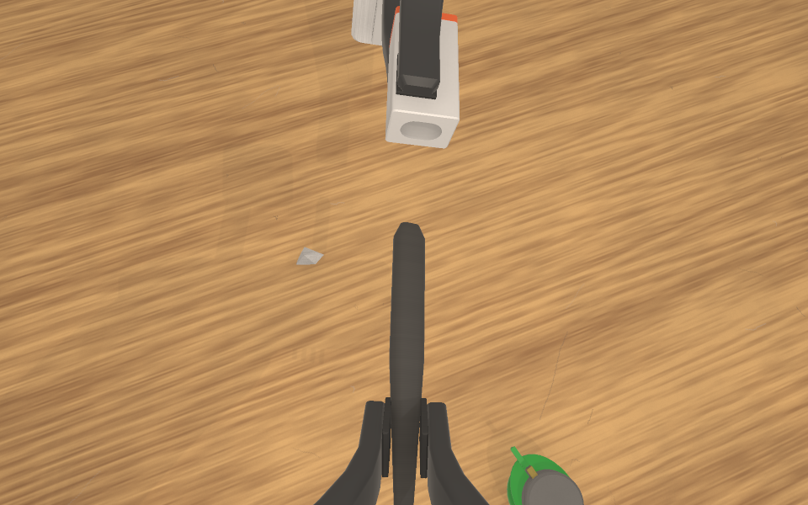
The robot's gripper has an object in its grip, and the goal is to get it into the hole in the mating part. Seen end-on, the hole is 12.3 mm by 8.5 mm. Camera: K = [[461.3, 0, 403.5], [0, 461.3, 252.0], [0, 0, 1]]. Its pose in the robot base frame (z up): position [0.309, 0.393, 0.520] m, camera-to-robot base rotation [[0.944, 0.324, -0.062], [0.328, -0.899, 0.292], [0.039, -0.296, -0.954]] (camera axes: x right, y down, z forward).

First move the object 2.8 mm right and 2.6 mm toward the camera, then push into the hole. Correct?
Not yet. Turn the object 15° counterclockwise, as seen from its tail end. Then make that move, and slide it straight in.
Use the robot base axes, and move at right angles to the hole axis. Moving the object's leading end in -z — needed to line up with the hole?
No
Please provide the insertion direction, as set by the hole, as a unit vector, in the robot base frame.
[-0.30, 0.95, -0.06]
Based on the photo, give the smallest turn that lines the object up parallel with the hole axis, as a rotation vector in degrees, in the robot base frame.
[0, 0, 0]
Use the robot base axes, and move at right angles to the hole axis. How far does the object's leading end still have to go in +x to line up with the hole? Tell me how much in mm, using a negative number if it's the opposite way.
2.5
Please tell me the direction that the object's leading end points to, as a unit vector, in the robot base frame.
[-0.30, 0.95, -0.06]
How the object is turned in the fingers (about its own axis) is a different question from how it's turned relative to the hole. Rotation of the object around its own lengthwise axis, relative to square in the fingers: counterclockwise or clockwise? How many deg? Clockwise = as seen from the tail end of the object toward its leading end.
25° clockwise
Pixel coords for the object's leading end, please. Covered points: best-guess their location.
[409, 225]
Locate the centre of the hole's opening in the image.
[421, 131]
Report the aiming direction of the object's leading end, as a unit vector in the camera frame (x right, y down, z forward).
[0.02, -0.94, 0.35]
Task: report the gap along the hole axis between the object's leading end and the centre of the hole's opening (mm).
29.3
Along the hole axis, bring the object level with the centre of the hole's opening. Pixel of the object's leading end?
[411, 136]
